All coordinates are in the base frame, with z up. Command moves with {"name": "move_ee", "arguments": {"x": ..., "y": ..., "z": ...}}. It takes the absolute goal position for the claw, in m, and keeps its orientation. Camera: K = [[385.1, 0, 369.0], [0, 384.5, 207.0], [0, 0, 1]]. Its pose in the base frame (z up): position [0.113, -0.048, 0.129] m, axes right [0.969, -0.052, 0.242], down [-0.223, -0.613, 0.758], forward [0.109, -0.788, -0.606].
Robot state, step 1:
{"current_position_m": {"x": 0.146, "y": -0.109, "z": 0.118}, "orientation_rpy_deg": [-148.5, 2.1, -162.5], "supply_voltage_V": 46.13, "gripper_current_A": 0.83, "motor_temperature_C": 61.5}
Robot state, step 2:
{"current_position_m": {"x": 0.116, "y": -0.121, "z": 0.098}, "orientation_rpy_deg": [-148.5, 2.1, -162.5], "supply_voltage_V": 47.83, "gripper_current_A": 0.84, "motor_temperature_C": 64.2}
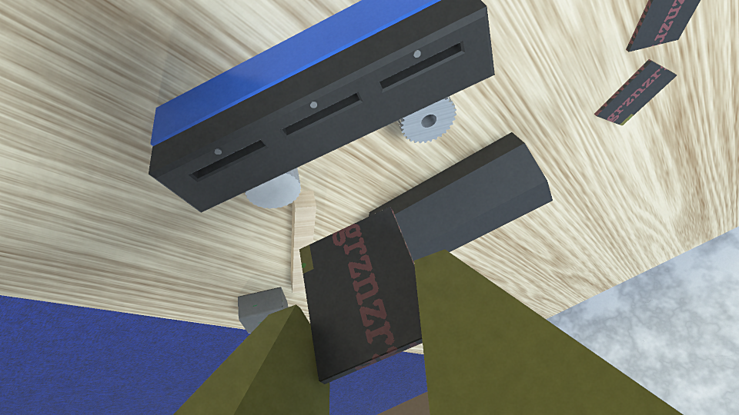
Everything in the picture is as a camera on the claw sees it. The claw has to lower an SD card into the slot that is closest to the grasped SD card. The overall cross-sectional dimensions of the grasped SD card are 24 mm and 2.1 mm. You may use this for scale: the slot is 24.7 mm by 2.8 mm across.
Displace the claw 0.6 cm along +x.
{"name": "move_ee", "arguments": {"x": 0.122, "y": -0.121, "z": 0.098}}
